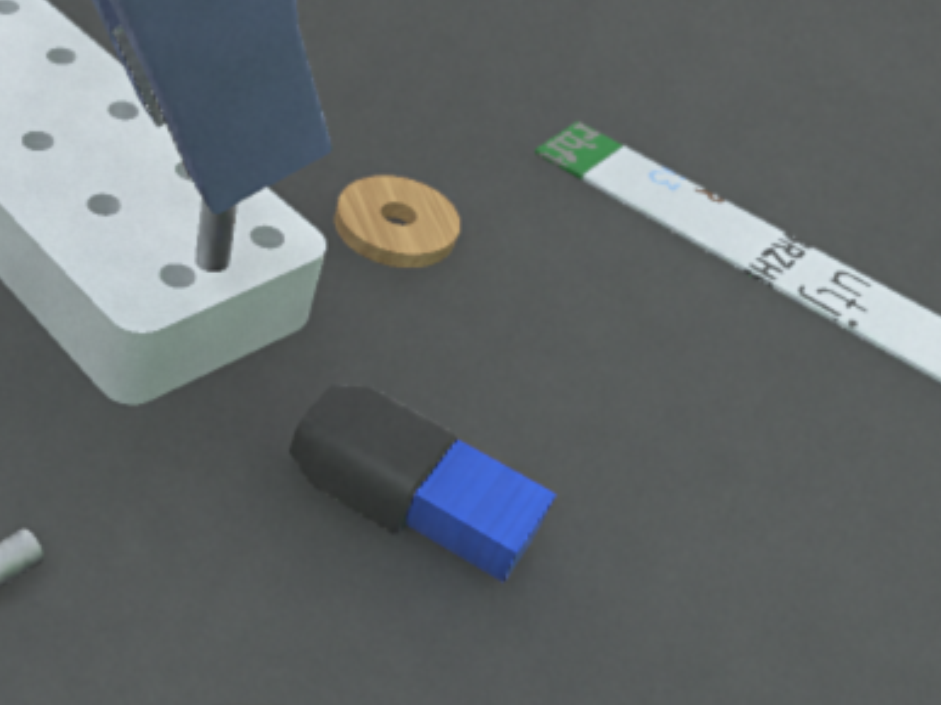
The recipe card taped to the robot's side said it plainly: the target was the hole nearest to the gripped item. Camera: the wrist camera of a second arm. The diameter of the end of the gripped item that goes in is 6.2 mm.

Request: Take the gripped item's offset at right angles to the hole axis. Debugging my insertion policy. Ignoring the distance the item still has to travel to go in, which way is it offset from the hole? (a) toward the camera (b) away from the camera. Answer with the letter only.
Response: a

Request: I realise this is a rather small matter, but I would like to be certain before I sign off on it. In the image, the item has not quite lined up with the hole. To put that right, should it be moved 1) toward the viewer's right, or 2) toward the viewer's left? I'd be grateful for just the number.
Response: 2
